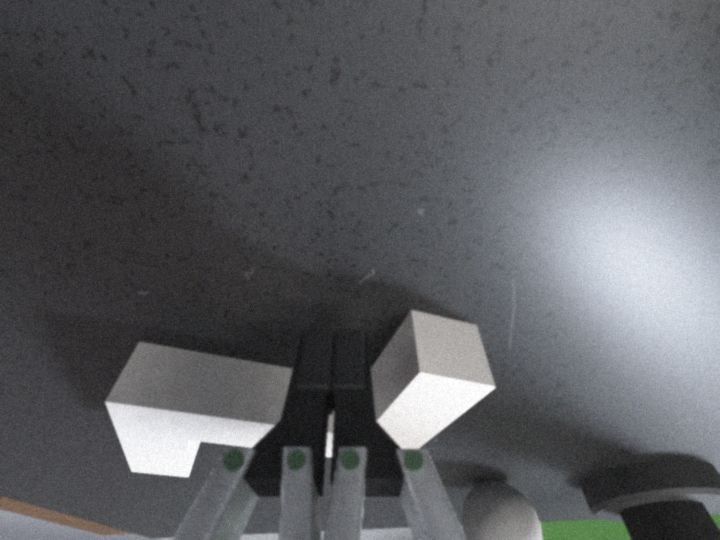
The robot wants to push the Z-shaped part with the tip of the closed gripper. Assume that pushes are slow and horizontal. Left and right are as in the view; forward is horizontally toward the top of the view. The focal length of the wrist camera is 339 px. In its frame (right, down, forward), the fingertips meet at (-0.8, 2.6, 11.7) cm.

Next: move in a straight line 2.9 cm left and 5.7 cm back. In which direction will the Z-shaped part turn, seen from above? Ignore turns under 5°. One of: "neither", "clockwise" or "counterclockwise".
neither
